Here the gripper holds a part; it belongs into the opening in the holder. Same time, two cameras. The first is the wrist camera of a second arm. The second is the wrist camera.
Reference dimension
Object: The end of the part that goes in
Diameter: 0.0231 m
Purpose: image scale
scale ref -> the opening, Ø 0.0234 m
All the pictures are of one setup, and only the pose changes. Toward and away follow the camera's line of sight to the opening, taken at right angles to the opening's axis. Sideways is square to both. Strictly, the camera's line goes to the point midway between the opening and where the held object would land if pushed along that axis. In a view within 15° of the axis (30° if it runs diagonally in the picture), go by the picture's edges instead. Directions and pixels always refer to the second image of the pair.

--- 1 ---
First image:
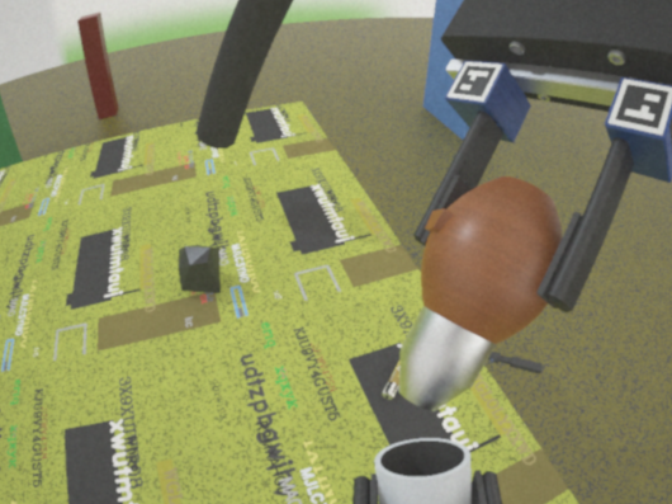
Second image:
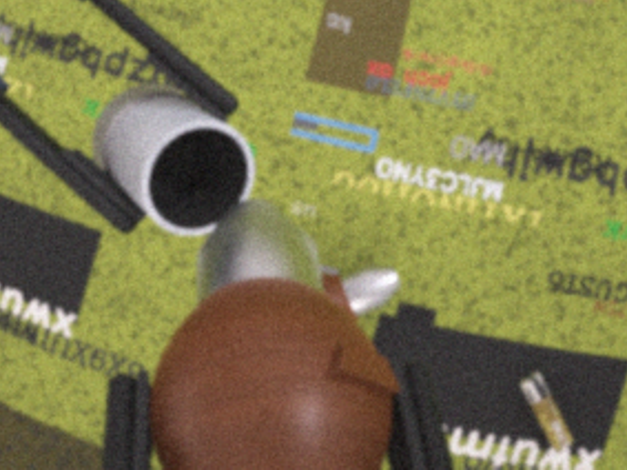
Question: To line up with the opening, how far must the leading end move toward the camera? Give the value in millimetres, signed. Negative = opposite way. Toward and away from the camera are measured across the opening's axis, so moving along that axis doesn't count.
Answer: 6.6
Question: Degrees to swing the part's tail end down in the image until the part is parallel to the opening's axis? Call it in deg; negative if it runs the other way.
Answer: -33
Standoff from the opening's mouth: 15.2 mm

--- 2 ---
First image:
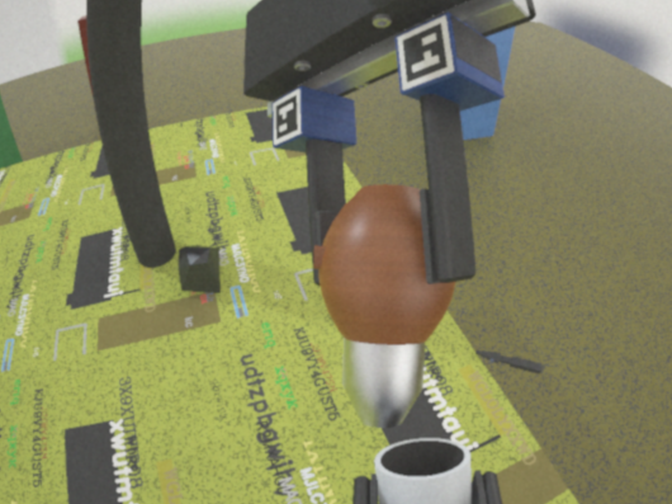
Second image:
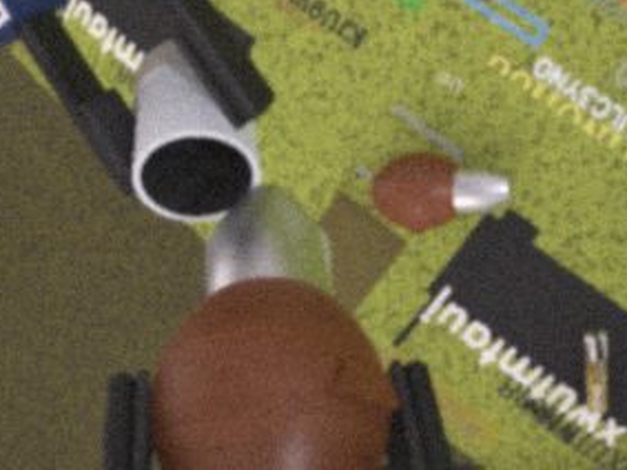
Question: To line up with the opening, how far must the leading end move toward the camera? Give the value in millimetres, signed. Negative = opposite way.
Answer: -0.2
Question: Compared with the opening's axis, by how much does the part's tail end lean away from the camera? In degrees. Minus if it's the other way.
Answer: 7
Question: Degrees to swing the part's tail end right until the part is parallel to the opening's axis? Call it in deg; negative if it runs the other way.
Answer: 4
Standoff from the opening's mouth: 8.8 mm

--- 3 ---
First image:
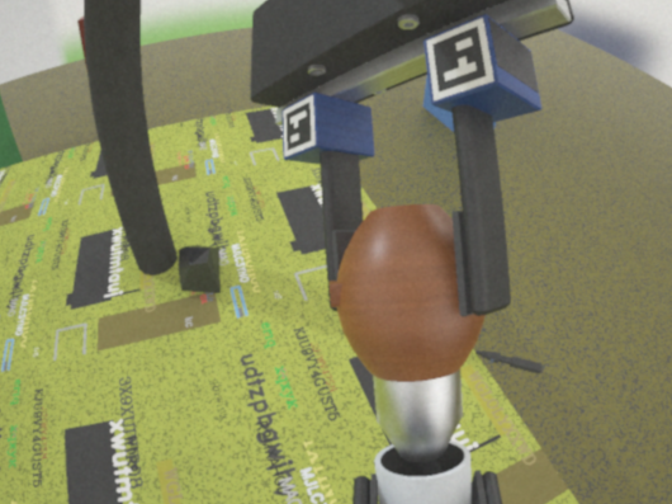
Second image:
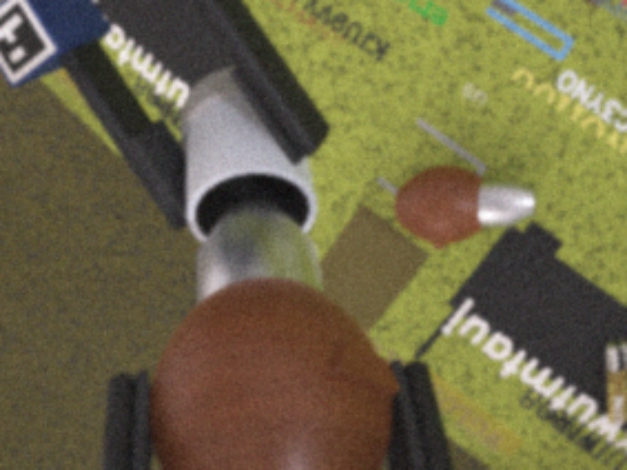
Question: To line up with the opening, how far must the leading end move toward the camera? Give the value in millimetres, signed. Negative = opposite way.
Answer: 0.0
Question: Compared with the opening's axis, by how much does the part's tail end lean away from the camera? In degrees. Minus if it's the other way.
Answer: 0
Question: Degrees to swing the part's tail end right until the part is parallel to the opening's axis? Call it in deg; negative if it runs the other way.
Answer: 0
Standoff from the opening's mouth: 1.4 mm

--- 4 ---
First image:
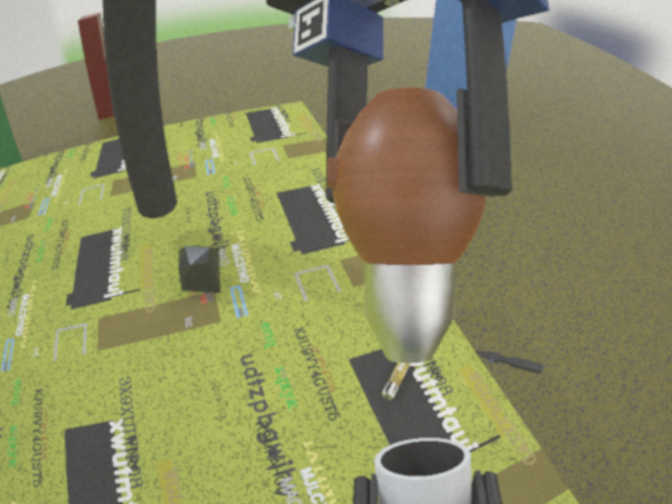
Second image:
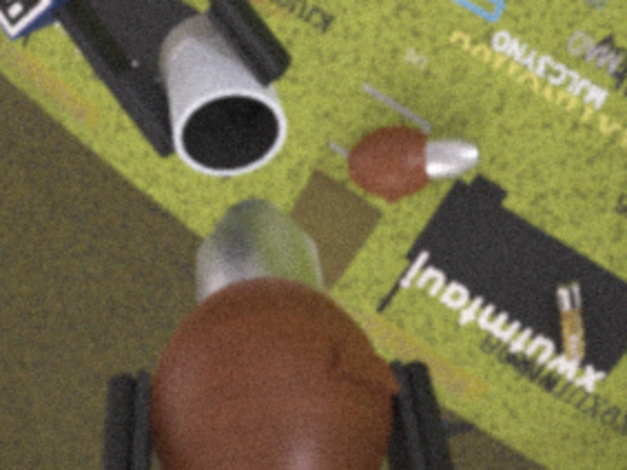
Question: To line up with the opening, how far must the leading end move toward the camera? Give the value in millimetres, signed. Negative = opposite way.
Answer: -2.2
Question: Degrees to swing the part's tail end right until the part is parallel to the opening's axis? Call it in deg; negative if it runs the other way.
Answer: 5
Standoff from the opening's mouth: 29.9 mm

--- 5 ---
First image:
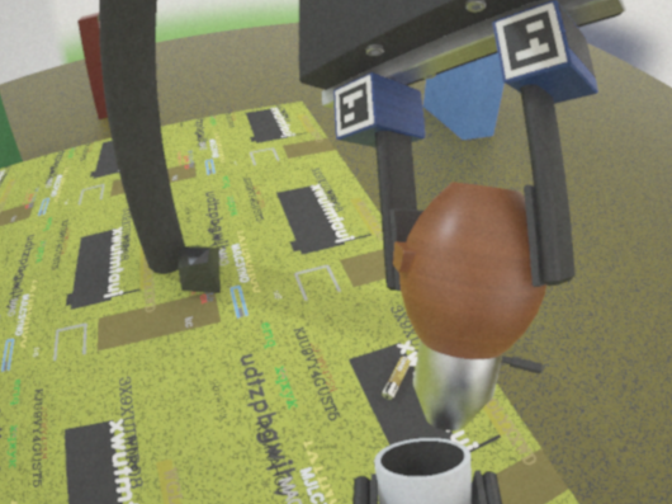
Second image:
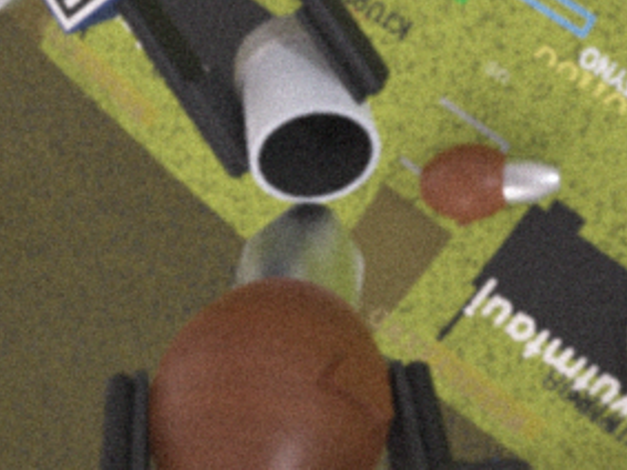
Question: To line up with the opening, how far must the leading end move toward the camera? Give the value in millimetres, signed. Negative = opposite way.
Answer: 10.7
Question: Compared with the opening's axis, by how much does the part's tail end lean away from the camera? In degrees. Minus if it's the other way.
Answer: -3
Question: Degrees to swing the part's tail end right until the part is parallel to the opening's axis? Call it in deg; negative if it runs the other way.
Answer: 15
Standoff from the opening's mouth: 7.6 mm

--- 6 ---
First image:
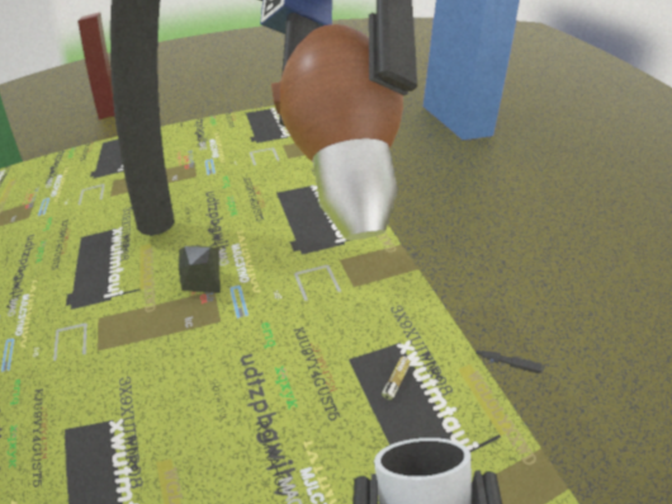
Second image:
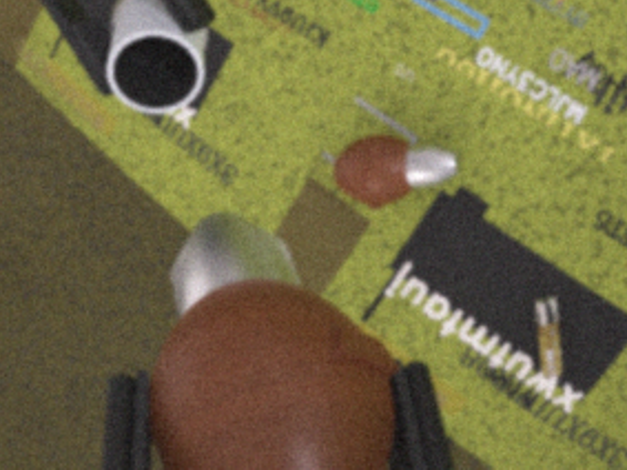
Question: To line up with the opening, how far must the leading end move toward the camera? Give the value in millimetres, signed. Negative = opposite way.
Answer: 0.4
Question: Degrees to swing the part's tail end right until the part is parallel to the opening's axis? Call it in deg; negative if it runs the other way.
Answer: -9
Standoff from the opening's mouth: 62.9 mm
